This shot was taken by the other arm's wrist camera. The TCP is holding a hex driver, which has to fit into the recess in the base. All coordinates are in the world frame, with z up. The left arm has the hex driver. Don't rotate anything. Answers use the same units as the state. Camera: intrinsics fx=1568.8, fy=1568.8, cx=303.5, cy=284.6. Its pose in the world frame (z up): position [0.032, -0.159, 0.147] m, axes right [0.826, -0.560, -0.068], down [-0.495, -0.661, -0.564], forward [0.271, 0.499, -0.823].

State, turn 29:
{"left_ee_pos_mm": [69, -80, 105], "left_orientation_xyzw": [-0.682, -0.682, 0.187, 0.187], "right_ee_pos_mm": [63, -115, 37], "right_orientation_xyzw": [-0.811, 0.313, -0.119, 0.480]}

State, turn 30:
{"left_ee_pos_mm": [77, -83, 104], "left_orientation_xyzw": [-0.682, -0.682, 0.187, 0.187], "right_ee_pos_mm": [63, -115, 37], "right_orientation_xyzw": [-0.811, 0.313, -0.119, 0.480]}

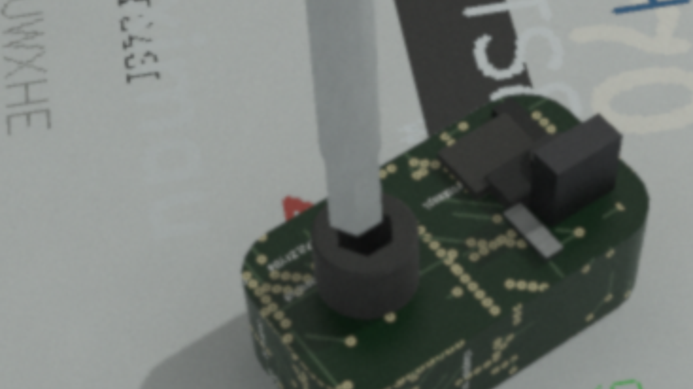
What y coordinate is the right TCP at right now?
-115 mm
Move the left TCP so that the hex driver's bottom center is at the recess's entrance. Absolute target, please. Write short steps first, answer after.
Now at [77, -83, 104]
Move by [3, 3, -8]
x: 77 + 3 = 80
y: -83 + 3 = -80
z: 104 - 8 = 96
So: [80, -80, 96]
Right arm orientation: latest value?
[-0.811, 0.313, -0.119, 0.480]
